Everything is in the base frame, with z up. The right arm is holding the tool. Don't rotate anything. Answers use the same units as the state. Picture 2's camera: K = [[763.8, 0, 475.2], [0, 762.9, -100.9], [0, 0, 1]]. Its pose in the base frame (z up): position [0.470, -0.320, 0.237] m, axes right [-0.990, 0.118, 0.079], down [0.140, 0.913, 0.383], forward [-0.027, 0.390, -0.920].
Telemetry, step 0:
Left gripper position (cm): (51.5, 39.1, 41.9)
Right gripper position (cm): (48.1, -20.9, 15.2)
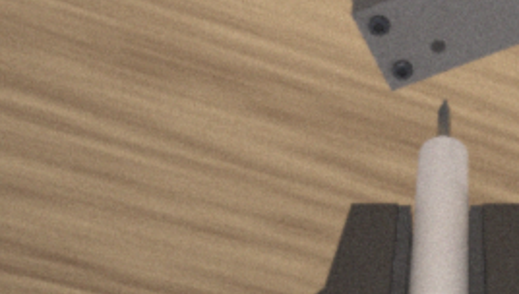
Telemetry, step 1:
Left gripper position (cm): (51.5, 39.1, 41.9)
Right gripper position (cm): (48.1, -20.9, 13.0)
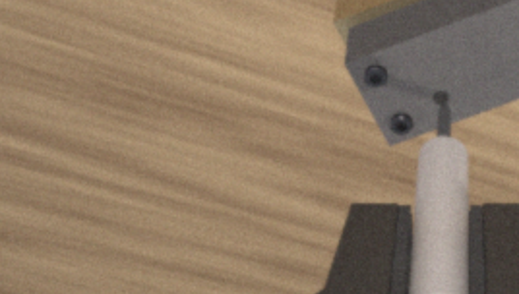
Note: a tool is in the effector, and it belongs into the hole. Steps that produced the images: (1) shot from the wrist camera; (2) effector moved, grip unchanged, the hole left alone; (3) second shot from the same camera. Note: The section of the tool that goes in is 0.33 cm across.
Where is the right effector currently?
(48.1, -20.9, 13.0)
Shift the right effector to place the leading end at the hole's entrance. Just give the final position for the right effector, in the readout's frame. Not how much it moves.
(48.2, -20.9, 13.0)
